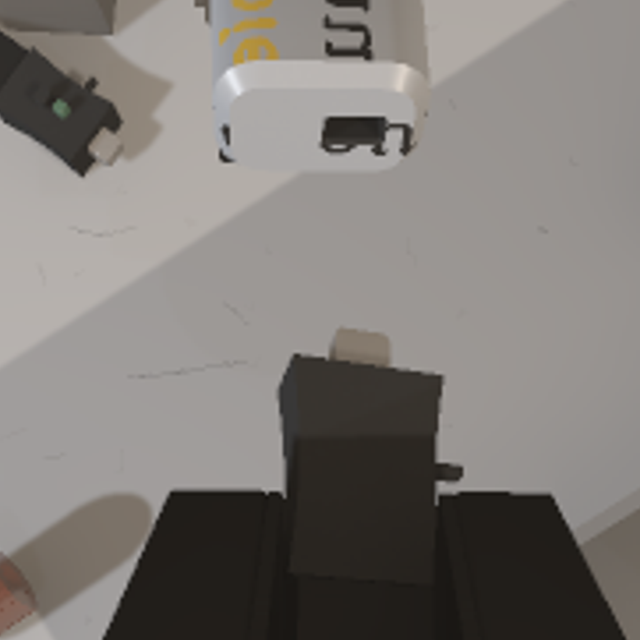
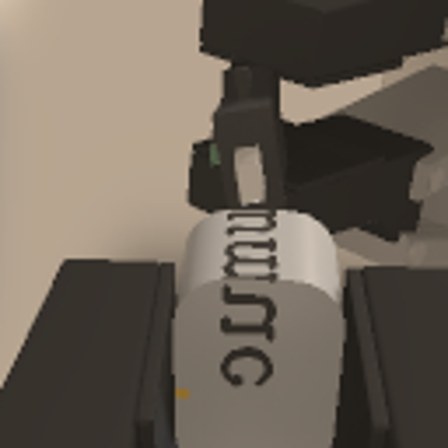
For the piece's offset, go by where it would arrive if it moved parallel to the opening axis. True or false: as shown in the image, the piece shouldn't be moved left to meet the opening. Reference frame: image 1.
True
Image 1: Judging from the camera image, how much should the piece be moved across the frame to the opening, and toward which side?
1 mm toward the right
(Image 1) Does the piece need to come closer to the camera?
Yes.
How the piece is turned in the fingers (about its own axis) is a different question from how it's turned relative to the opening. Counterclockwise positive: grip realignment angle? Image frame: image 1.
+15°
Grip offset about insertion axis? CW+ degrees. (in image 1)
+15°
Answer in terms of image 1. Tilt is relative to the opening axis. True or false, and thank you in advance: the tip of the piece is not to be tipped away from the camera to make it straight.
True
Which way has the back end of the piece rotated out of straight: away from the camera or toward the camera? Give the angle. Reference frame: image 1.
Toward the camera, 2°
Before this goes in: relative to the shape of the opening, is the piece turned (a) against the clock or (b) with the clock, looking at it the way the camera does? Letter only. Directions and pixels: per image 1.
b
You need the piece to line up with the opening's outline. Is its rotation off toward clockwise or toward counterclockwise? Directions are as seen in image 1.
It's off toward clockwise.
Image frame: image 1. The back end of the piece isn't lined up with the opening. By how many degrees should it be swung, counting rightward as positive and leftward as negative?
+3°
